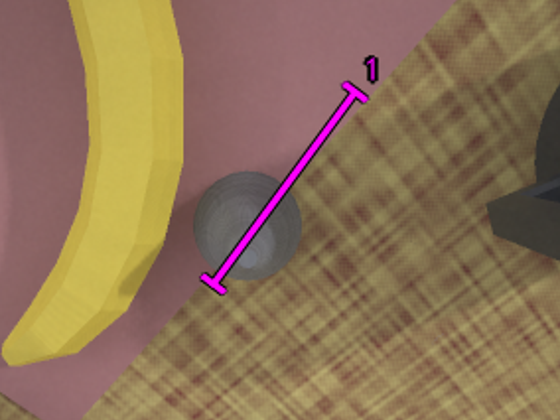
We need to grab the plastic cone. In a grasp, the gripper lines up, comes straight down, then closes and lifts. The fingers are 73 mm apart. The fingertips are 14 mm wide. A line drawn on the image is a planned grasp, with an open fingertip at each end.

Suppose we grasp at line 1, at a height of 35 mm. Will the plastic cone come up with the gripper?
Yes
